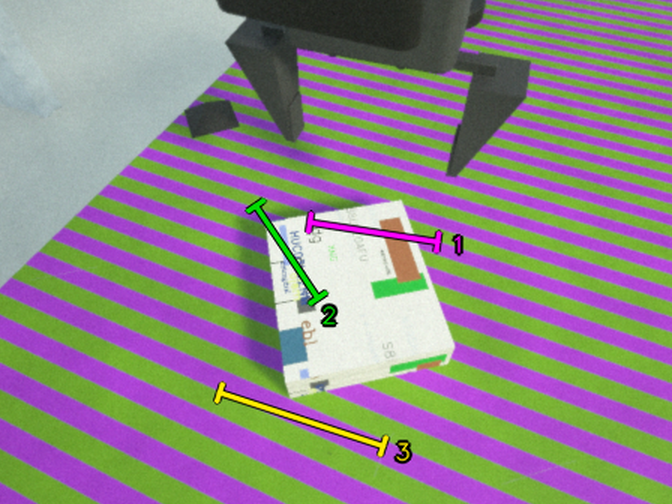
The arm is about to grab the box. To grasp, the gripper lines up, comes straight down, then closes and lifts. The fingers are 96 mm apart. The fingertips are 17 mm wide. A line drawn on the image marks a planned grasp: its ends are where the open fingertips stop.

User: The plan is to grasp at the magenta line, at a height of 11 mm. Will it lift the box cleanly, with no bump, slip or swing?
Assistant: No.
